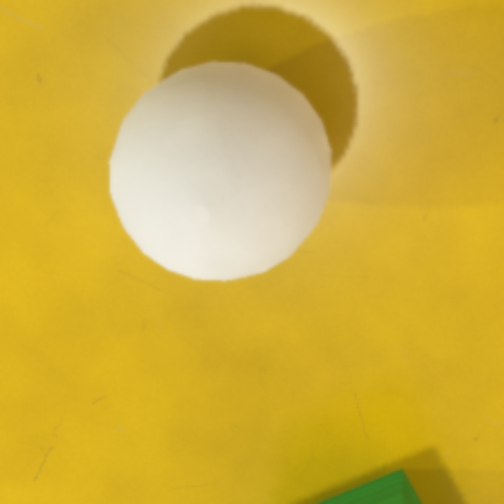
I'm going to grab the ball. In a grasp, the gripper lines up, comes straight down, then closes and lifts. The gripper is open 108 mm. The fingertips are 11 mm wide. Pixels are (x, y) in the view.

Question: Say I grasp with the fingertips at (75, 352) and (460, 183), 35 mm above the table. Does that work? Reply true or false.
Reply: false
